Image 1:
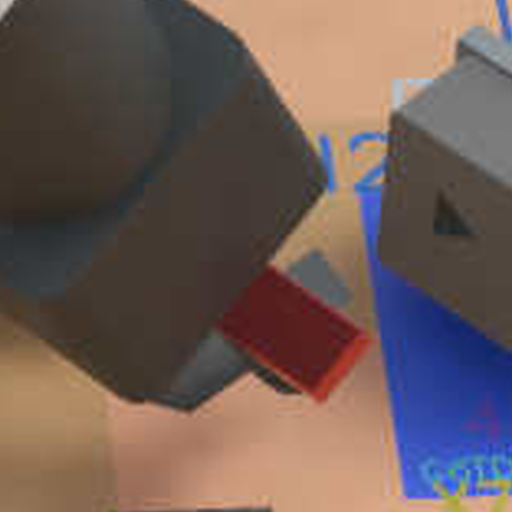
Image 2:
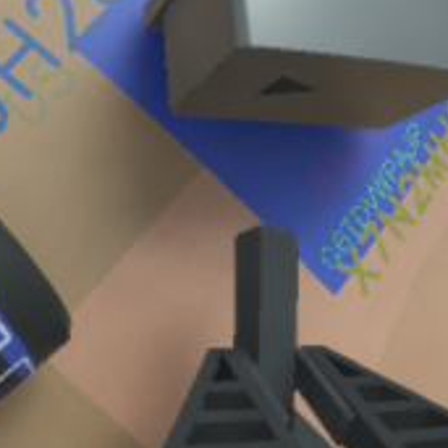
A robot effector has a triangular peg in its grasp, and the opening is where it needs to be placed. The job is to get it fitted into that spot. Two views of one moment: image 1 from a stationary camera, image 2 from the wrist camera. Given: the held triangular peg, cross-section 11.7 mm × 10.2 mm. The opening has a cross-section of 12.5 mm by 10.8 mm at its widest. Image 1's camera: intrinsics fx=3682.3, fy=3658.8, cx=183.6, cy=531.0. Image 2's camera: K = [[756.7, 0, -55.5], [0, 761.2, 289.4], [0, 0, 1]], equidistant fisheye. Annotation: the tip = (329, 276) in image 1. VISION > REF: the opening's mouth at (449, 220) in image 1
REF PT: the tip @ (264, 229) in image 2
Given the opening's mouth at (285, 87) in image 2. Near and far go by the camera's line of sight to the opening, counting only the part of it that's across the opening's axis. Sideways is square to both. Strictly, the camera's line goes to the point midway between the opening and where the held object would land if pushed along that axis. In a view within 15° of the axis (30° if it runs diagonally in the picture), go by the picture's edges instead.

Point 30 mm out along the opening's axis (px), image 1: (342, 305)
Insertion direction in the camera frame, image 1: [0.68, -0.56, 0.47]
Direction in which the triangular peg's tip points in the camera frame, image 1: [0.71, -0.52, 0.47]
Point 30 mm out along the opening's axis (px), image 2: (296, 250)
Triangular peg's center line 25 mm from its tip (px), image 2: (262, 372)
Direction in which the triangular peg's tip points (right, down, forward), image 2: [0.04, -1.00, 0.07]
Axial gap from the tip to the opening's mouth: 26 mm
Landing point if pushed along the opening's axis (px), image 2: (254, 84)
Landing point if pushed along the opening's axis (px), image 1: (423, 202)

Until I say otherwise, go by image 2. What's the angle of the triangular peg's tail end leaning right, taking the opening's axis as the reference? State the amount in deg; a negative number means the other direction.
-1.7

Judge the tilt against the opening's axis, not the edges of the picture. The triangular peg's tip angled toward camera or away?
away

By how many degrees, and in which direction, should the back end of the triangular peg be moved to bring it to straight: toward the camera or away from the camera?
2.4°, away from the camera

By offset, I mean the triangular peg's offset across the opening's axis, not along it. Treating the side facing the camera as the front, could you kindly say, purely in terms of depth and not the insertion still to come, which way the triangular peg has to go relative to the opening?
Toward the back

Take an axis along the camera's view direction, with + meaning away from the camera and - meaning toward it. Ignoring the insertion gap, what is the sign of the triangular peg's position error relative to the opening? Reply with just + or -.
-

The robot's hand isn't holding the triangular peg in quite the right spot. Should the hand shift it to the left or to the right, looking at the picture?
It should shift it to the right.

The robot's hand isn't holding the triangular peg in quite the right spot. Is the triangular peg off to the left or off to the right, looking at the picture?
It's off to the left.

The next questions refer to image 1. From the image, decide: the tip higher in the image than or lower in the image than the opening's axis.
Higher

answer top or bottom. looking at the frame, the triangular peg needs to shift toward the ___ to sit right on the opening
bottom
